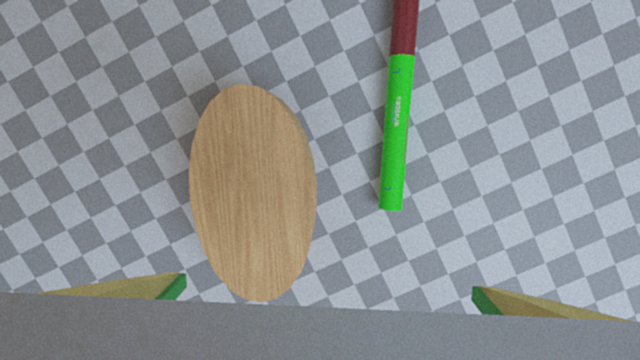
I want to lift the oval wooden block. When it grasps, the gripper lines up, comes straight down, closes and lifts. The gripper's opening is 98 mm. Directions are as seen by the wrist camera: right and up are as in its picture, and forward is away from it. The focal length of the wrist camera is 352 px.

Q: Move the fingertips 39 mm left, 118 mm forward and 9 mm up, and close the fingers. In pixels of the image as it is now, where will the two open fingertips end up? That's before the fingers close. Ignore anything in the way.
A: (195, 217) and (338, 222)

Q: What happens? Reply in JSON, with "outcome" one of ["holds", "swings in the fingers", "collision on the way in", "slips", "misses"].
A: {"outcome": "holds"}
